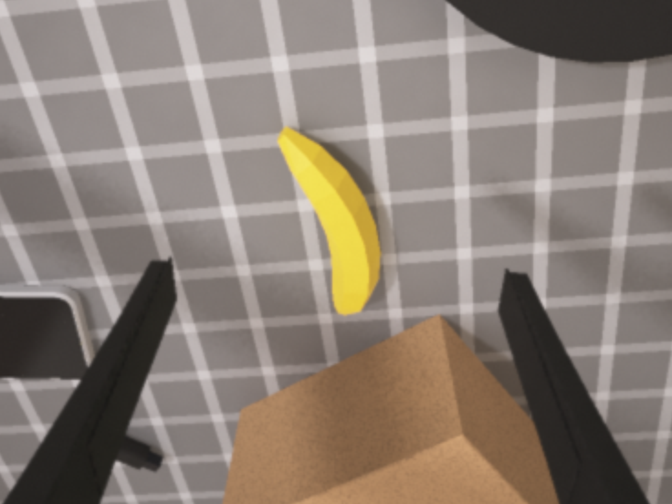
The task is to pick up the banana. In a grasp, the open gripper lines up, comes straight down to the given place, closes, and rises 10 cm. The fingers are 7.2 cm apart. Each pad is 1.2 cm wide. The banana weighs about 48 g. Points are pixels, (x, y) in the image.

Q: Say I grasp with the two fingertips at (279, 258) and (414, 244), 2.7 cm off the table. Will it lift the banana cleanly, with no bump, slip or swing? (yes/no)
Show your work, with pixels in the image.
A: Way in: clear.
Between the pads: nothing. They close 0.3 cm short of it.
Answer: no
